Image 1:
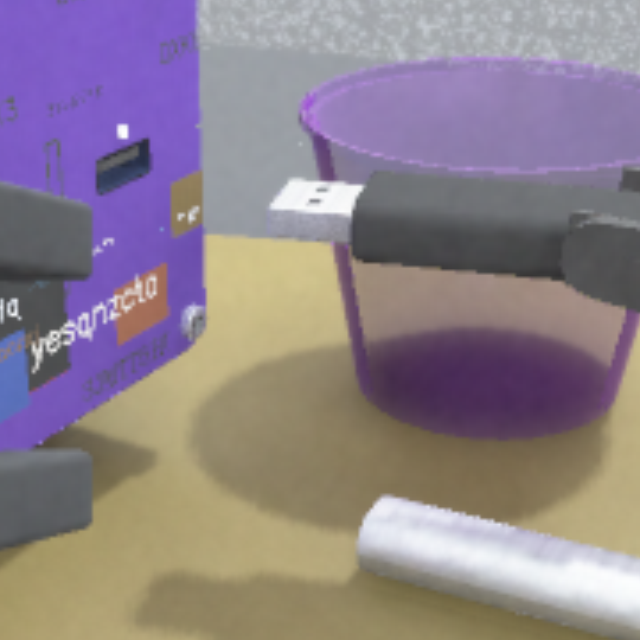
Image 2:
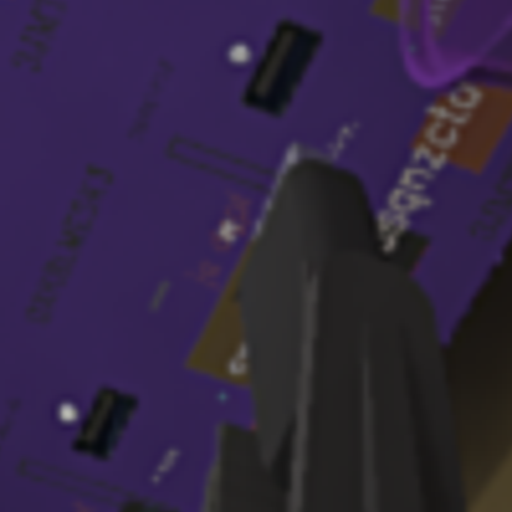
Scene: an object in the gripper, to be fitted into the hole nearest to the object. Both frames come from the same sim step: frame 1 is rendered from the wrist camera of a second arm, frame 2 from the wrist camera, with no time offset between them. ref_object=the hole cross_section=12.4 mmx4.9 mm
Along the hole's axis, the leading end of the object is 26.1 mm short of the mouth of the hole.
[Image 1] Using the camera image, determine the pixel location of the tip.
(279, 207)
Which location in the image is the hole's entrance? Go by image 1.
(123, 166)
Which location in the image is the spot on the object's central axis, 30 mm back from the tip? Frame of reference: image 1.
(492, 226)
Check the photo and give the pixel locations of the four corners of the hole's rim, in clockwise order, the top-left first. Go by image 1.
(97, 161), (147, 139), (149, 170), (98, 193)
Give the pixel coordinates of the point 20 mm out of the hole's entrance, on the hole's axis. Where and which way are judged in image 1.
(237, 188)
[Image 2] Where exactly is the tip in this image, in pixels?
(291, 197)
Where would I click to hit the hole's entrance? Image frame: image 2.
(281, 68)
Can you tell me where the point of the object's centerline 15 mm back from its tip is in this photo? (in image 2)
(303, 249)
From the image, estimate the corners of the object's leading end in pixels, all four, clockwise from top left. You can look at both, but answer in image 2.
(293, 140), (332, 154), (289, 252), (251, 239)
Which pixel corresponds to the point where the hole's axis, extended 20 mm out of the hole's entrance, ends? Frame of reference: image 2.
(271, 167)
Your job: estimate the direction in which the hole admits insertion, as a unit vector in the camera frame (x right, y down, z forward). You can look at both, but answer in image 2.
[0.06, -0.63, 0.77]
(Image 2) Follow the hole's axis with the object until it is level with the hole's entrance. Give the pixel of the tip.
(302, 65)
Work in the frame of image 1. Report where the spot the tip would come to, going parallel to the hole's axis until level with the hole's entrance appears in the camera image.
(130, 177)
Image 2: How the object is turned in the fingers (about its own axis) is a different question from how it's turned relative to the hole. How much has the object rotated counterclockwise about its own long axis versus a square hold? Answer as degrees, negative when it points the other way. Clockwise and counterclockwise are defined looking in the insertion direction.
-0.1
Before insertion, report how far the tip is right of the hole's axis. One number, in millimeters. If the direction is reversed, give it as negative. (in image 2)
2
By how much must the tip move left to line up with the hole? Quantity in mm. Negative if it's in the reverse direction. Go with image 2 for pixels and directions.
2
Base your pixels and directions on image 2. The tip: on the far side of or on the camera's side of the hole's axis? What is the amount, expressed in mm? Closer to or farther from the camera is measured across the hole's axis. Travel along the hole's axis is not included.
Camera's side, 1 mm
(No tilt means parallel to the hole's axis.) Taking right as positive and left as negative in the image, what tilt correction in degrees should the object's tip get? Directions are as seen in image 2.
5.9°
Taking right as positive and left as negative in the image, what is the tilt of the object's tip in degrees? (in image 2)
-5.9°
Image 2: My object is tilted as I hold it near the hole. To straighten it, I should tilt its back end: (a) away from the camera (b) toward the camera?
a
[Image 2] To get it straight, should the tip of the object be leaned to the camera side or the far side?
Lean it 16.5° to the camera side.
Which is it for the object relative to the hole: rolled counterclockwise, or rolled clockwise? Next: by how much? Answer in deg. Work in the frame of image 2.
Counterclockwise, 0.1°
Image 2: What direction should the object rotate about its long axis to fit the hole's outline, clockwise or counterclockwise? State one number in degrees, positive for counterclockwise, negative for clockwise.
-0.1
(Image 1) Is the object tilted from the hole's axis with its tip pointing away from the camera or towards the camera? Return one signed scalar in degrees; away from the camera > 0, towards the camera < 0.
-16.4
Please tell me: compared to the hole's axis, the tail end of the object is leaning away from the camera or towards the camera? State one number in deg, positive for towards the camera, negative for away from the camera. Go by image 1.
-16.4
